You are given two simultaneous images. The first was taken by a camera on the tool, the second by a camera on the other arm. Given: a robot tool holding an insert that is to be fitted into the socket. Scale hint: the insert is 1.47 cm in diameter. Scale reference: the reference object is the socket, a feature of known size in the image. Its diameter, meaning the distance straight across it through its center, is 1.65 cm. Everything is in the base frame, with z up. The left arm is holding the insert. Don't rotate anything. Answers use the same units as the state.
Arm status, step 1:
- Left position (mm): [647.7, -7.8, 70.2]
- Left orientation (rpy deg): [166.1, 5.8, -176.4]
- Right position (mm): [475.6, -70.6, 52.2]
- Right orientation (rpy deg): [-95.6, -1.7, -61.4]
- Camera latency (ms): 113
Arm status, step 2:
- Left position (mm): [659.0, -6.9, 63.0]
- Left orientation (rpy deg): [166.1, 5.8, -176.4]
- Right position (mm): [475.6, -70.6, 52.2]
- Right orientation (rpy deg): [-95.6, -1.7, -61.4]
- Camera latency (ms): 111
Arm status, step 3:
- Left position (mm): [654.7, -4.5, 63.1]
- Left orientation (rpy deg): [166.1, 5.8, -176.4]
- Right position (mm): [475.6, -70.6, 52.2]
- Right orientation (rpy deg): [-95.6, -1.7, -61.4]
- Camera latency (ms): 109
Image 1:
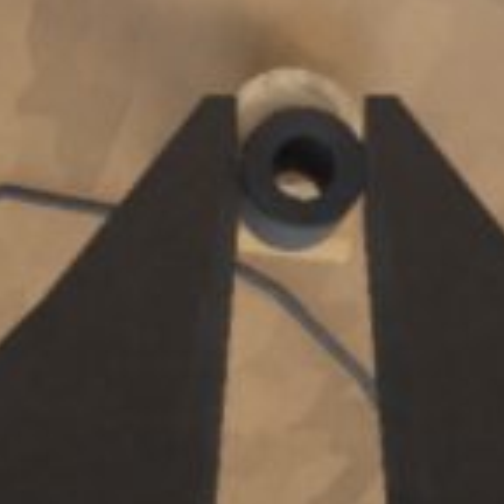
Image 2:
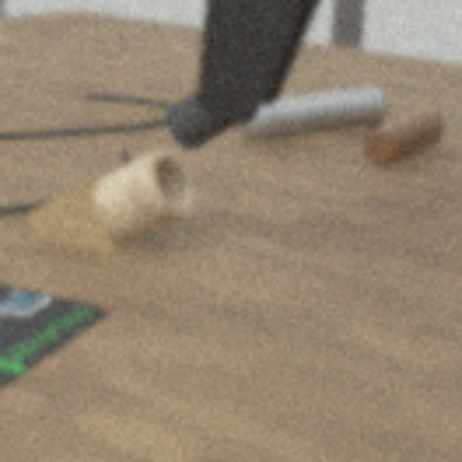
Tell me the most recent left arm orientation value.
[166.1, 5.8, -176.4]
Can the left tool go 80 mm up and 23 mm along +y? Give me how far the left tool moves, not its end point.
[0.0, 23.0, 80.0]
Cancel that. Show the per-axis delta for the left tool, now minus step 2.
[-4.3, 2.4, 0.1]
